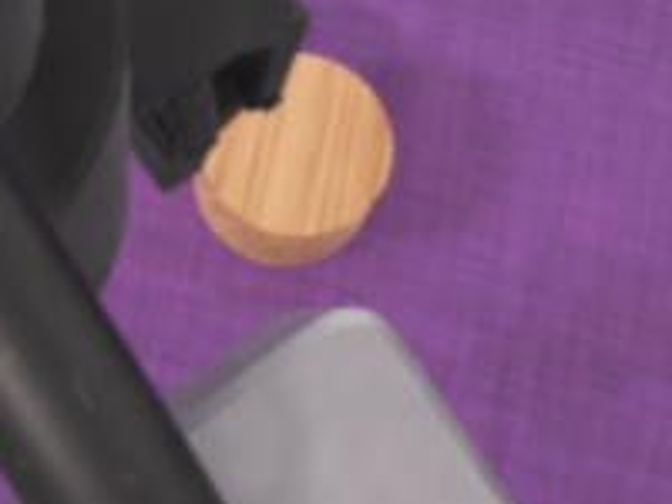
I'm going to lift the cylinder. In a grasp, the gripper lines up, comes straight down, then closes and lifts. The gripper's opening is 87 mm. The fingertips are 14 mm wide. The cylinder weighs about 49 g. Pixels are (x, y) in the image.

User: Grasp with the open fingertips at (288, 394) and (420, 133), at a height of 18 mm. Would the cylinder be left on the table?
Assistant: Yes
